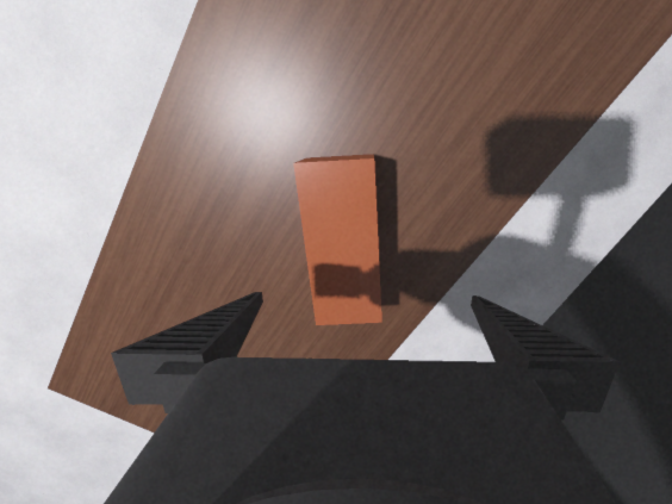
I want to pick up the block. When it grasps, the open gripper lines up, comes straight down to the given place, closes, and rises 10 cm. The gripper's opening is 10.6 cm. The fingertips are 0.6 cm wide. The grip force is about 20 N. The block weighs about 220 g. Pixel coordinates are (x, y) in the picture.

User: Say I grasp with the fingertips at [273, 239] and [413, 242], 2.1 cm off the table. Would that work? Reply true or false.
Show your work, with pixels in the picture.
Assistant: Way in: clear.
The fingers overlap it by 2.0 cm from their tips.
Width at the pads: 5.0 cm
Once gripped, the pads press on it head-on.
Weight: about 220 g
Center of mass: [344, 240], 0.0 cm horizontally from the middle of where it's gripped
The pads can hold that.
Answer: true
